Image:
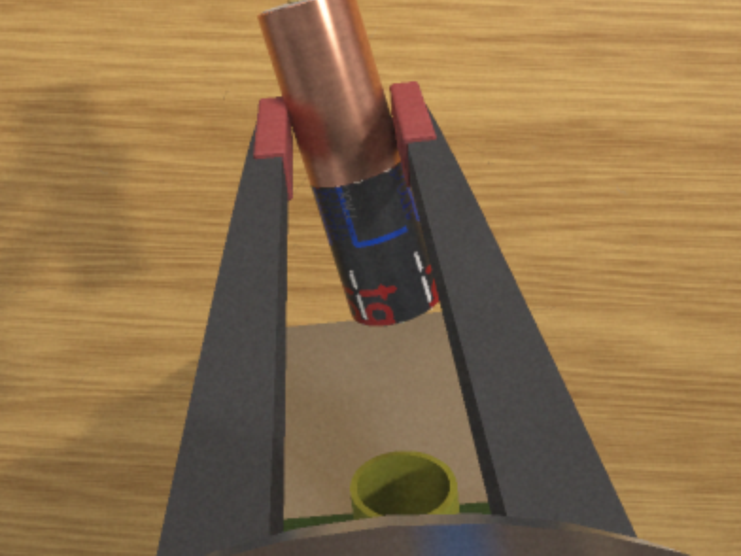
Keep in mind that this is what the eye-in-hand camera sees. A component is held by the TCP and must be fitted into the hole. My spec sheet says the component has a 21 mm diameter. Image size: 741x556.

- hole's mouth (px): (403, 485)
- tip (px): (397, 303)
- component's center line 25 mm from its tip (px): (365, 198)
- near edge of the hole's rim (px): (406, 518)
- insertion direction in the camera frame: [0.12, 0.97, 0.21]
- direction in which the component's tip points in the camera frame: [0.30, 0.94, 0.15]
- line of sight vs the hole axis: 52 deg
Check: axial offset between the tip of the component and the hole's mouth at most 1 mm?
no
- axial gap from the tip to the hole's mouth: 47.3 mm
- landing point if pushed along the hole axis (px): (416, 489)
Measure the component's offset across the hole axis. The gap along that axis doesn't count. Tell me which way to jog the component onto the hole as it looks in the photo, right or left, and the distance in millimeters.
Left, 3.0 millimeters
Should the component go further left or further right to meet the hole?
left
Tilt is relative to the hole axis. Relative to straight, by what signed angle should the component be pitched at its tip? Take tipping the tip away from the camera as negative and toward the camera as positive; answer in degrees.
-2°
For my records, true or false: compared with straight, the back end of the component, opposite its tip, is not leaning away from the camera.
False
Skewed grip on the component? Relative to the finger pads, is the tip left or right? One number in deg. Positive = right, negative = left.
+10
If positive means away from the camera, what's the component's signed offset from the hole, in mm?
-1.7 mm
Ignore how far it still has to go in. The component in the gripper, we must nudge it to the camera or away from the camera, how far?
Away from the camera, 1.7 mm.
